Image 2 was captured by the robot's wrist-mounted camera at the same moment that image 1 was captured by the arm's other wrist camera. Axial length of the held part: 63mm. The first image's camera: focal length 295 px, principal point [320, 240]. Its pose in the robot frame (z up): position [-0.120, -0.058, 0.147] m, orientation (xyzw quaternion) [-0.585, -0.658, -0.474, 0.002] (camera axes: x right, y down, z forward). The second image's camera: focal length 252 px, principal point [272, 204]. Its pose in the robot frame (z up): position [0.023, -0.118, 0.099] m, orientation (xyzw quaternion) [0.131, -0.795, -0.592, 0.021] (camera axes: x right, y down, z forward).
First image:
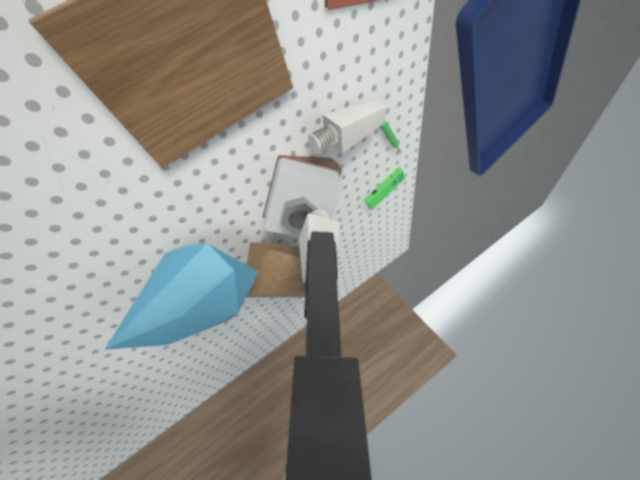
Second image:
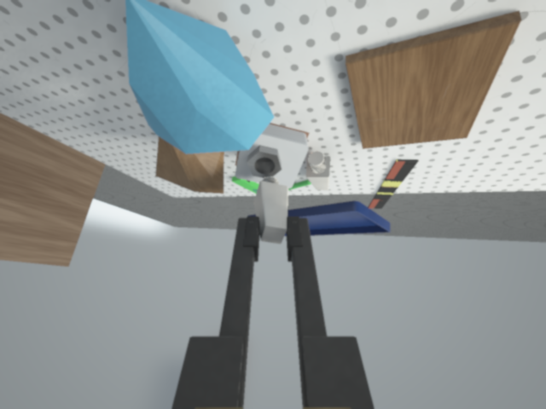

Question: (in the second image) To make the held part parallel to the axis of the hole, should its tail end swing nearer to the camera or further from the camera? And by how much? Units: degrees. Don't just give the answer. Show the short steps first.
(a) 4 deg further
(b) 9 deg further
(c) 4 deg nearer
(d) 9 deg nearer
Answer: If it were straight, the held part would be seen about 41° from end-on
It's seen about 32° from end-on
Its tail end leans 41 - 32 = 9° nearer to the camera, so its tip points further from the camera
=> b
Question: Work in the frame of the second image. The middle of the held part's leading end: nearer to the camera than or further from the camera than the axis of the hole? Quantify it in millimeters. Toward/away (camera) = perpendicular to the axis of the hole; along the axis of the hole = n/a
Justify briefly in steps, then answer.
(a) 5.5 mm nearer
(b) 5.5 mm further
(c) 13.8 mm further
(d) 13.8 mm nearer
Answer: The second image: tip at [269, 183], hole at [264, 166]
The first image: tip at [319, 218], hole at [299, 219]
Let g be the gap along the axis, d the offset away from the second image's camera, and s the offset to the right in the second image
s ≈ 4.9 mm
In the second image it looks 14.8 mm out along the axis: 0.6 g + 0.8 d - 0.02 s = 14.8
In the first image it looks 14.5 mm across the axis (right is positive): 0.99 d + 0.17 s = 14.5
Solving: g = 6.4 mm, d = 13.8 mm
=> c
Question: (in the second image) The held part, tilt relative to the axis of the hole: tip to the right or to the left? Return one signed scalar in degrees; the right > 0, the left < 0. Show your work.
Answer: Tip at [269, 183]
50 mm back along its center line: [272, 222]
If it were straight, that would be at [269, 229]
The difference has a component of 3.0 px to the right
At about 1.42 px/mm, that's 3.0 / 1.42 = 2.1 mm
Its tail end leans asin(2.1 / 50) = 2° that way, so its tip points to the left
=> -2
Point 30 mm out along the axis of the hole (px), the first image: [303, 244]
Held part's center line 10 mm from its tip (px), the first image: [319, 226]
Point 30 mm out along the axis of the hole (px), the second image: [263, 190]
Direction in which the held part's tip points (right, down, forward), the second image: [-0.05, -0.60, 0.80]
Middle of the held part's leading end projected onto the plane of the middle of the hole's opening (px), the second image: [270, 179]
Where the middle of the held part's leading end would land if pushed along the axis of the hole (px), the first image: [318, 214]
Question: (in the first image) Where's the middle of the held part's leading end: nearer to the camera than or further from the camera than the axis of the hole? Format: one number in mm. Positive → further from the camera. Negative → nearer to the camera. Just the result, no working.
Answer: -1.6
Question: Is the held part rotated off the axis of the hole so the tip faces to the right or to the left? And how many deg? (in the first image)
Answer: 8 deg right
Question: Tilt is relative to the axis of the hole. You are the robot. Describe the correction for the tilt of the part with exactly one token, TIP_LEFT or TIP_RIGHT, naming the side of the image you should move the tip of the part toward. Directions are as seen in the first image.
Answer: TIP_LEFT
